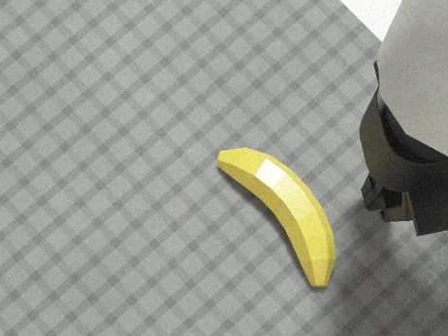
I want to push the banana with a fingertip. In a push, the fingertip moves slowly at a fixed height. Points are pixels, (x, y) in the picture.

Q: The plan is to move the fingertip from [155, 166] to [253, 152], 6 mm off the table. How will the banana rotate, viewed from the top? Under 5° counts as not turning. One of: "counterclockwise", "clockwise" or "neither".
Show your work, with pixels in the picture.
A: In the picture, it goes mostly right.
The center of mass is at [286, 205].
The push's line passes above the center of mass.
Pushing right, above the center of mass, turns it clockwise.
Answer: clockwise
